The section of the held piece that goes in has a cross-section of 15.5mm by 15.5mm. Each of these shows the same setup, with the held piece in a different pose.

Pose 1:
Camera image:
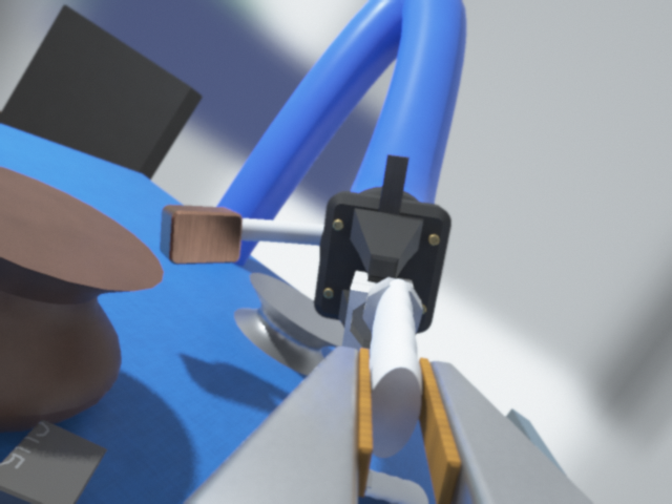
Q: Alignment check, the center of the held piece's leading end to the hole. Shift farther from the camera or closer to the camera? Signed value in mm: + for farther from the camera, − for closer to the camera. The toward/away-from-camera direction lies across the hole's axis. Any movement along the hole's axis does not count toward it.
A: 7.1

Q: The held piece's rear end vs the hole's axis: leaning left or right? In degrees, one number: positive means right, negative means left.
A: -1

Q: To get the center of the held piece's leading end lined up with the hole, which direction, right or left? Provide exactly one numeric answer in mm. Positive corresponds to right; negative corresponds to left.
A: -4.3

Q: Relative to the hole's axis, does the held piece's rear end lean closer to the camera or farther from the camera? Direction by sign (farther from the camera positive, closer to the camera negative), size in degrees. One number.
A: 0

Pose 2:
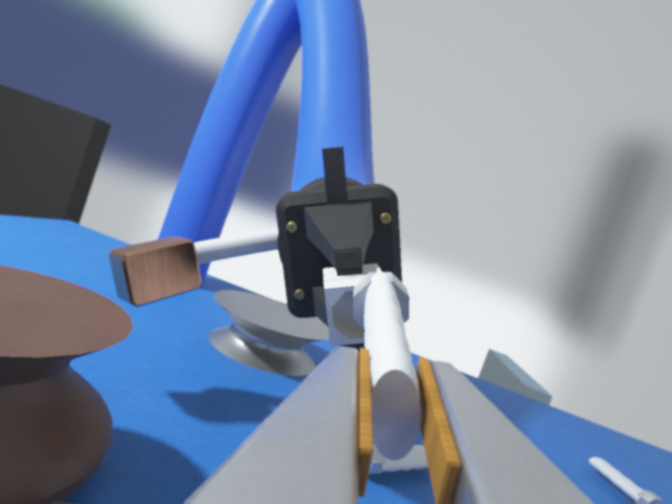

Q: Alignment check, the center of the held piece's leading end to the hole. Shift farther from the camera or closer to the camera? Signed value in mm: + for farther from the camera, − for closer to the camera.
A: 5.9

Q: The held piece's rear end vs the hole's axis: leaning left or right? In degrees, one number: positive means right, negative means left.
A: -6

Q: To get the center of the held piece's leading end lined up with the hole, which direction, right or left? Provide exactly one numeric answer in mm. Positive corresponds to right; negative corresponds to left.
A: -8.1

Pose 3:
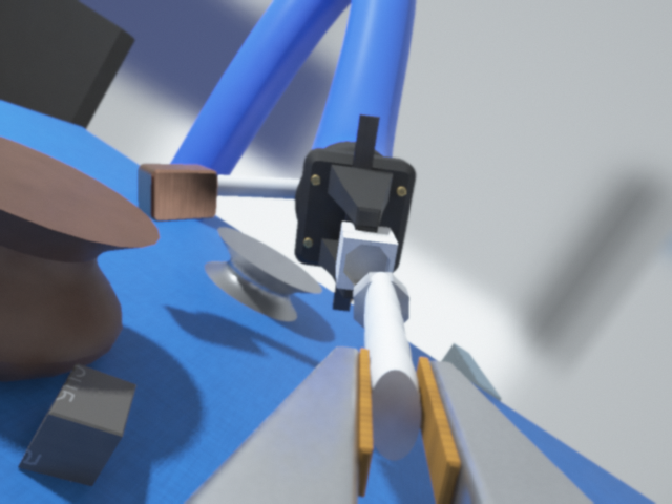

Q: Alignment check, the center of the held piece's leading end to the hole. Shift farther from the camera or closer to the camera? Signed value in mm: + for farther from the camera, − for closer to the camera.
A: 0.4

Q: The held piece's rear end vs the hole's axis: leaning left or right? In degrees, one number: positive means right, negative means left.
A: -3

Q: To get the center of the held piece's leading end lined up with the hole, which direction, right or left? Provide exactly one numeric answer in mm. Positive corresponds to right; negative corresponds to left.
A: -1.8

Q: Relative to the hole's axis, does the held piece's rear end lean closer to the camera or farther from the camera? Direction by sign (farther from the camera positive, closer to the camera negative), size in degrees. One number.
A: -4

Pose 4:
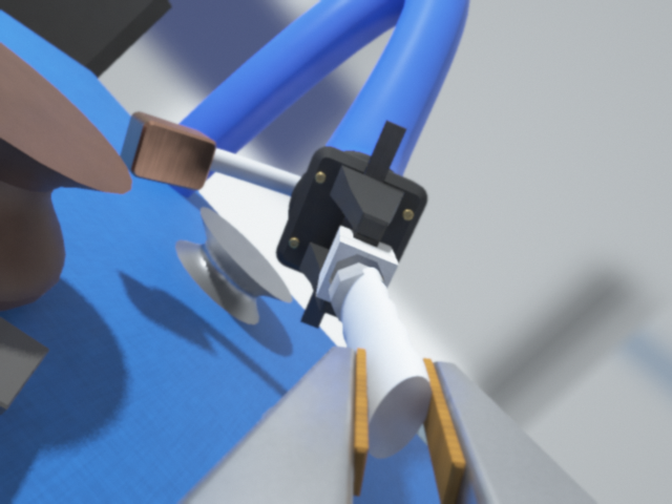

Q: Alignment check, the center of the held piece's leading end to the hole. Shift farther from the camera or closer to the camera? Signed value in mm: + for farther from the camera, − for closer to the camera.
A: -0.2

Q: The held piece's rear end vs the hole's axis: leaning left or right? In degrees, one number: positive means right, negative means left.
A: 5

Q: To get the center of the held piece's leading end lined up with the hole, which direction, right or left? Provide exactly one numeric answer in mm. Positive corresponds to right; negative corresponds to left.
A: 0.2

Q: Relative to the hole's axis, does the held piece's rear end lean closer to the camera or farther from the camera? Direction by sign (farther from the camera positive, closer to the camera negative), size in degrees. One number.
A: 3

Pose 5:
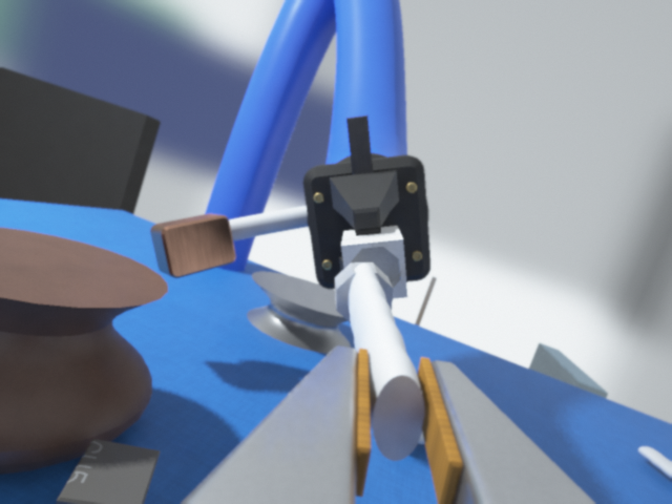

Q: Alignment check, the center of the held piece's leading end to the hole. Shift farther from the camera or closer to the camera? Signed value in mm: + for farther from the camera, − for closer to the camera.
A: -0.8

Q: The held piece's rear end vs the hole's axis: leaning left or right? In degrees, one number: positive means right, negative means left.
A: 6

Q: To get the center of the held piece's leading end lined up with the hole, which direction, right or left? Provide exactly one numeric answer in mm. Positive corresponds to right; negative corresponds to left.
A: 4.5

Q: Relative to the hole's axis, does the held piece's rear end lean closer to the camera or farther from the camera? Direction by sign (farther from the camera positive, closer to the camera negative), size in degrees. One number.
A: 4

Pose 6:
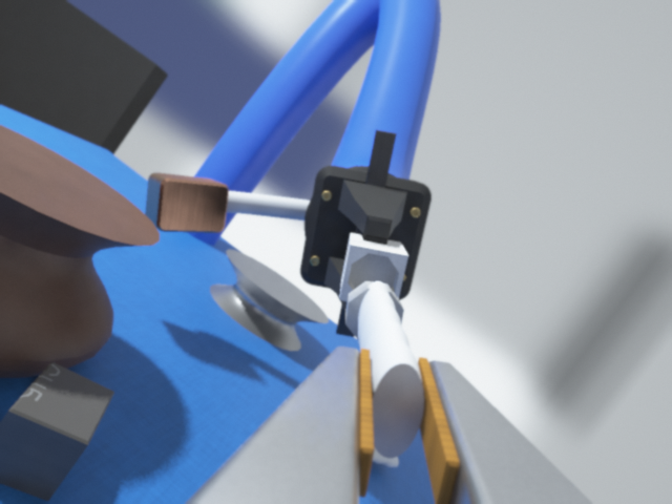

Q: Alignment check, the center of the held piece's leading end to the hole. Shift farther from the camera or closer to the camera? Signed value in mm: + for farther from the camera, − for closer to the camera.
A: -4.0

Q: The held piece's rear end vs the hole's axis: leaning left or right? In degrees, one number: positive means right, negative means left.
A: 2

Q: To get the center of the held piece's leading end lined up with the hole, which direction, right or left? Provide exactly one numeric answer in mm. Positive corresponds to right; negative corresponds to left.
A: 1.7

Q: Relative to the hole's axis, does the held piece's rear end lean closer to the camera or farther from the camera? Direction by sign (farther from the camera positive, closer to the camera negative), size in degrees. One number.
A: -2

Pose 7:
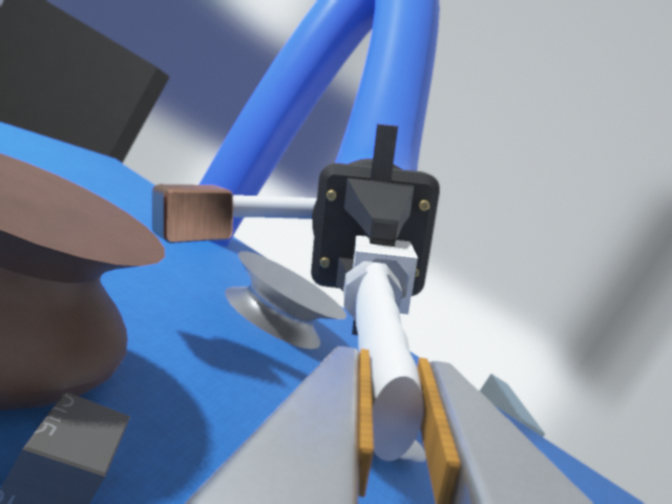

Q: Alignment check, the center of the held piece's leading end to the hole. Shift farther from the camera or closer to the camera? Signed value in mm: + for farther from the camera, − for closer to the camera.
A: 3.4

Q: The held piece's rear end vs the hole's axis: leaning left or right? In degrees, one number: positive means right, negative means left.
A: 3

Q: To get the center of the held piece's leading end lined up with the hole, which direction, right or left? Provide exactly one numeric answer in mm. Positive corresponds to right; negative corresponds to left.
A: 3.9

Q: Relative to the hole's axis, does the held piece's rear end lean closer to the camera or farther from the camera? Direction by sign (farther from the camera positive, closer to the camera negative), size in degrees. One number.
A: 4

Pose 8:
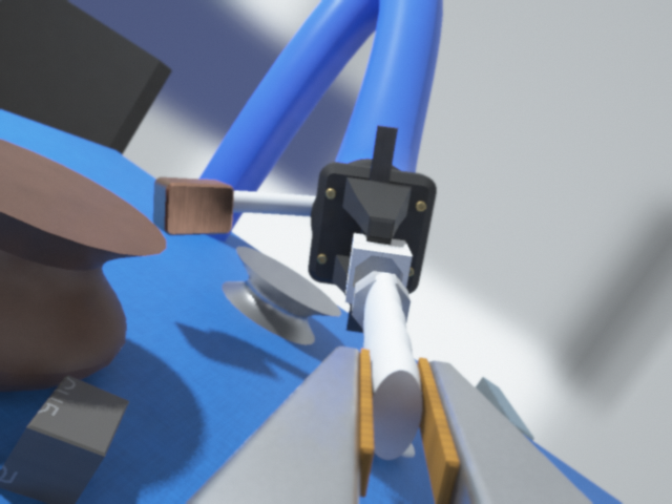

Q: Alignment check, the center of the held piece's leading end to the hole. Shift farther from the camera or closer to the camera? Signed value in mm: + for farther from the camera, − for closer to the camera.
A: 0.0

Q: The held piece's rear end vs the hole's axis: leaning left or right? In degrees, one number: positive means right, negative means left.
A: 0

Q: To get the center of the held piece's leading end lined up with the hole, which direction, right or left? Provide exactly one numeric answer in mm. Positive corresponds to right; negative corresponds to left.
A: 0.0

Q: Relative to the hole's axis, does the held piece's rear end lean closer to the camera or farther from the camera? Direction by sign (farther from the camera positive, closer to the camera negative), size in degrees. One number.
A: 0
